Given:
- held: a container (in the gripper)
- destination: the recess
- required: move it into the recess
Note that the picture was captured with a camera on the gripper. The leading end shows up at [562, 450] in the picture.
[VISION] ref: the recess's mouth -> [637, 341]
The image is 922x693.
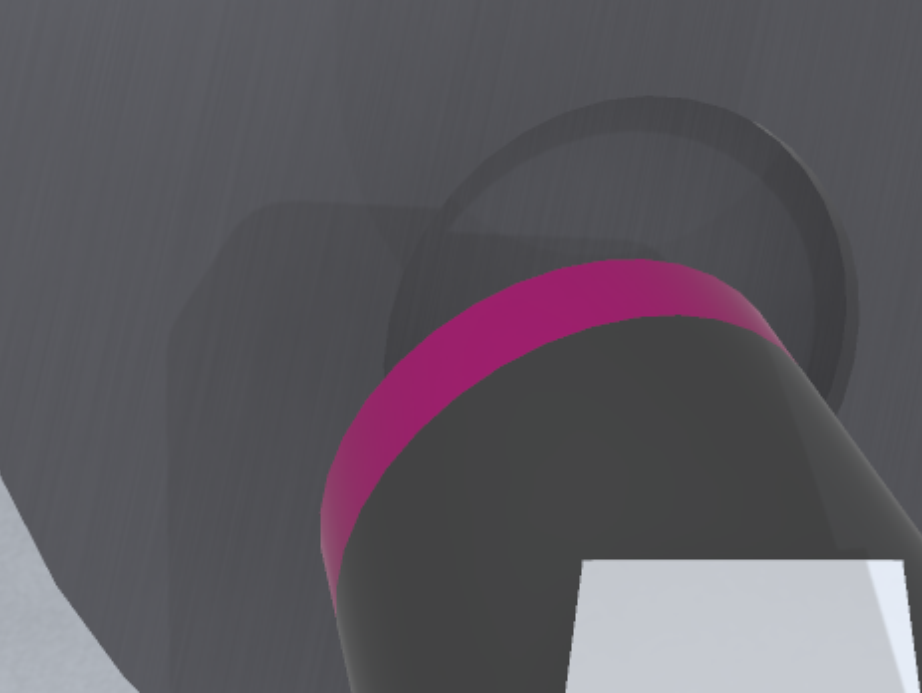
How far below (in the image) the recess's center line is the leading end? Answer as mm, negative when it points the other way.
1.2
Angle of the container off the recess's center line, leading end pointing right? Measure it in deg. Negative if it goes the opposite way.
-5
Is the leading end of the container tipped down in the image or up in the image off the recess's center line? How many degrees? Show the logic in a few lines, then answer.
Leading end at [562, 450]
10 mm back along its center line: [601, 536]
If it were straight, that would be at [593, 502]
The difference has a component of 39.1 px down in the image
At about 12.37 px/mm, that's 39.1 / 12.37 = 3.2 mm
Its back end leans asin(3.2 / 10) = 19° that way, so its leading end points up in the image
Answer: 19 degrees up
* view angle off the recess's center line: 26 degrees
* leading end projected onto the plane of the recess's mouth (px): [514, 370]
